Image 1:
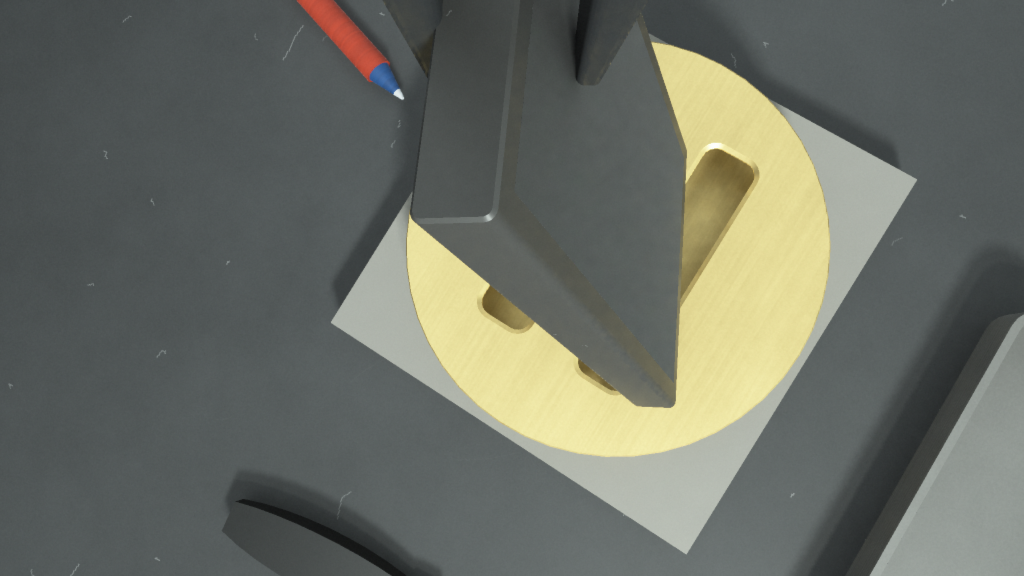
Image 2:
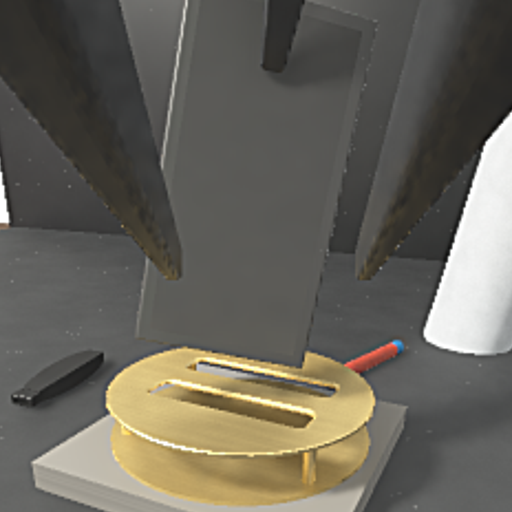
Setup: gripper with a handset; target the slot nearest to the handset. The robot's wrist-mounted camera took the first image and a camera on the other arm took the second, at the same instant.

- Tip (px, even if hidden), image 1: [660, 272]
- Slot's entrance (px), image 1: [666, 268]
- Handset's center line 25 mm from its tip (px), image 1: [643, 240]
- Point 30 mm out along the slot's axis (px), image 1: [670, 254]
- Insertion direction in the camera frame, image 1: [0.13, 0.09, 0.99]
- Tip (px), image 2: [220, 352]
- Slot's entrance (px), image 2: [228, 401]
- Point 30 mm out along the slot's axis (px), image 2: [229, 336]
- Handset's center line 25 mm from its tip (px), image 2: [231, 293]
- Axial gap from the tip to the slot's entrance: 22 mm
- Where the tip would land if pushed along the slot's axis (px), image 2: [220, 399]
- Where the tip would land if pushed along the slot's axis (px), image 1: [658, 281]
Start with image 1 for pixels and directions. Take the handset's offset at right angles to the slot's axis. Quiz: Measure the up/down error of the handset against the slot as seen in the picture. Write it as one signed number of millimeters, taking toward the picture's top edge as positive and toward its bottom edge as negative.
-4 mm
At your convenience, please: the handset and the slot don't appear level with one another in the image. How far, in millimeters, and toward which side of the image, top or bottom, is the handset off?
Toward the bottom, 4 mm
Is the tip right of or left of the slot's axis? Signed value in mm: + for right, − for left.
-2
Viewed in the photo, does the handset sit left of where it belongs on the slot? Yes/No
Yes
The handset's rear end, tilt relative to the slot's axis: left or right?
Left
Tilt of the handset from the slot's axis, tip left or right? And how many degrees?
11° right
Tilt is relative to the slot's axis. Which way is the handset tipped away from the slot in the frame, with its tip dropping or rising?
dropping
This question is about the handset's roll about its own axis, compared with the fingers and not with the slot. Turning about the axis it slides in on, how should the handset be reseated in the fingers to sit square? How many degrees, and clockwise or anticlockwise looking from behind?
6 degrees anticlockwise
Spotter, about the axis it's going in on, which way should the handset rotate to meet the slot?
Clockwise
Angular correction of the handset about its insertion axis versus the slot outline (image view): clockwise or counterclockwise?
clockwise
